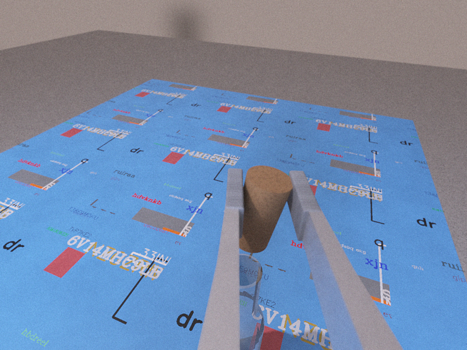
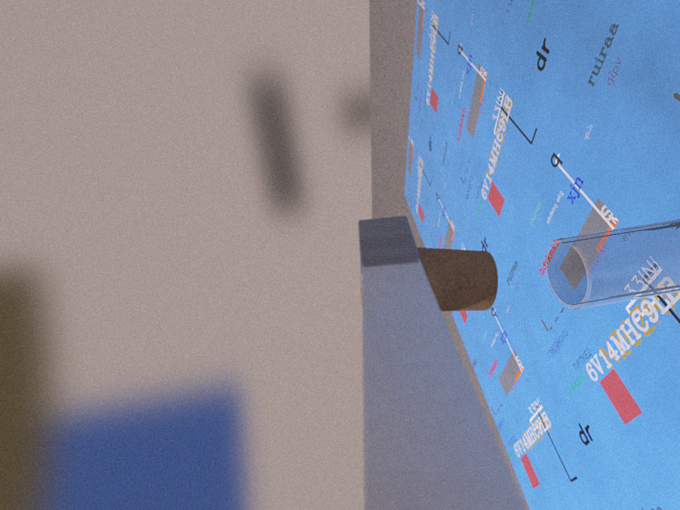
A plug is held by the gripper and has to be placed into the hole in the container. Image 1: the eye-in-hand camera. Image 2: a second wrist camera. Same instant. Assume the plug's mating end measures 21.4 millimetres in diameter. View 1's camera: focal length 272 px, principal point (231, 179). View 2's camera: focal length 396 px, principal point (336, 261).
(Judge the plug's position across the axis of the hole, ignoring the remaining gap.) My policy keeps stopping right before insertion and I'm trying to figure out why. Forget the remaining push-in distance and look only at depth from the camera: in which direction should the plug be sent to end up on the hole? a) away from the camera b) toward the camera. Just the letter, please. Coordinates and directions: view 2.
a
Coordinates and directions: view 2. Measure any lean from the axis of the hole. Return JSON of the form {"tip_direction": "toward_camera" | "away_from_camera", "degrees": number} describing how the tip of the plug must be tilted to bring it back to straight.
{"tip_direction": "toward_camera", "degrees": 3}
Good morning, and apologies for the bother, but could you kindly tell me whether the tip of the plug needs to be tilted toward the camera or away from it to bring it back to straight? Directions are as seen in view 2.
Toward
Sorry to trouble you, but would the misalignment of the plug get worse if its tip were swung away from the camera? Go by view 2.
Yes
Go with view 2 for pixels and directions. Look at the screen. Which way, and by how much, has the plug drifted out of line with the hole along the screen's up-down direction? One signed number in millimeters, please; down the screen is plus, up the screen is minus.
-2.3 mm
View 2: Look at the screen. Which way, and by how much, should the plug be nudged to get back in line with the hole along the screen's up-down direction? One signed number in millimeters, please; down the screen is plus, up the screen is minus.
+2.3 mm
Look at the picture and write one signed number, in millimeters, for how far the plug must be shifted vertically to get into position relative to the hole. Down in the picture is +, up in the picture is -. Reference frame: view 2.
+2.3 mm
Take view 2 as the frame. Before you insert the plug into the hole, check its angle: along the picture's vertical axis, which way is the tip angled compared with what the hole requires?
Down
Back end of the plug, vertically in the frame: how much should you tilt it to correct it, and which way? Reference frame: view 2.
10°, down
